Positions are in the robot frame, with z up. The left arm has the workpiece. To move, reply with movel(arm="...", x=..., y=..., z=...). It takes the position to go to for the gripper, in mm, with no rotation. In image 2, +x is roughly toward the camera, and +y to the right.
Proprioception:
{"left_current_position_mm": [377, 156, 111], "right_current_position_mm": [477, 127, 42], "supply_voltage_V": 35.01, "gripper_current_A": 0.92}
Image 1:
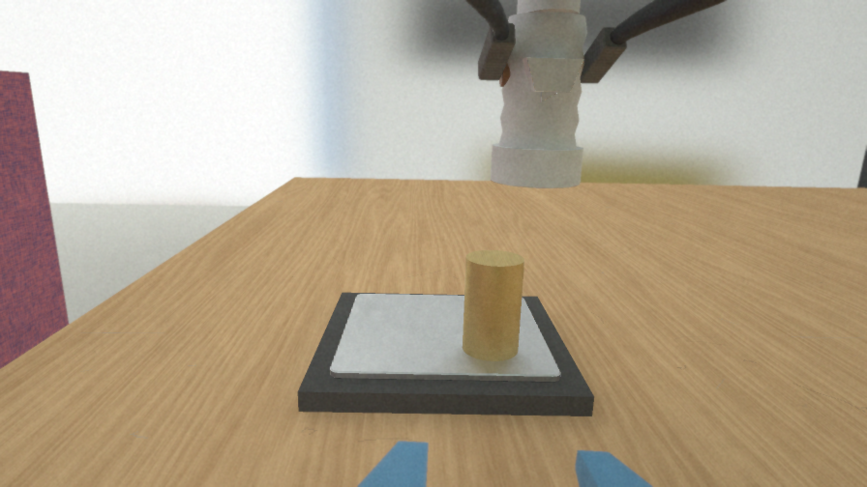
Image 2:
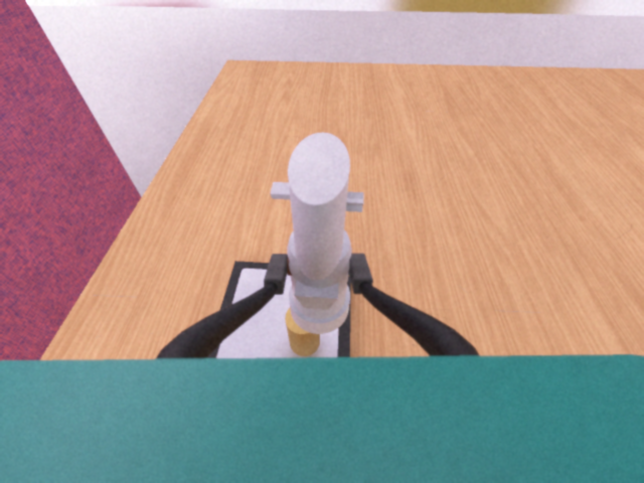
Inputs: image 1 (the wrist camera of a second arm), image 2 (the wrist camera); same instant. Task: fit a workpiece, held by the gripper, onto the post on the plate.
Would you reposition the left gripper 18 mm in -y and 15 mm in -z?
movel(arm="left", x=377, y=138, z=96)
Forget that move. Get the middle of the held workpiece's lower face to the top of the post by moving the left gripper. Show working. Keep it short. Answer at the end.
Now at [377, 156, 111]
Move by [-9, -10, -29]
x: 377 - 9 = 368
y: 156 - 10 = 146
z: 111 - 29 = 82
=> movel(arm="left", x=368, y=146, z=82)
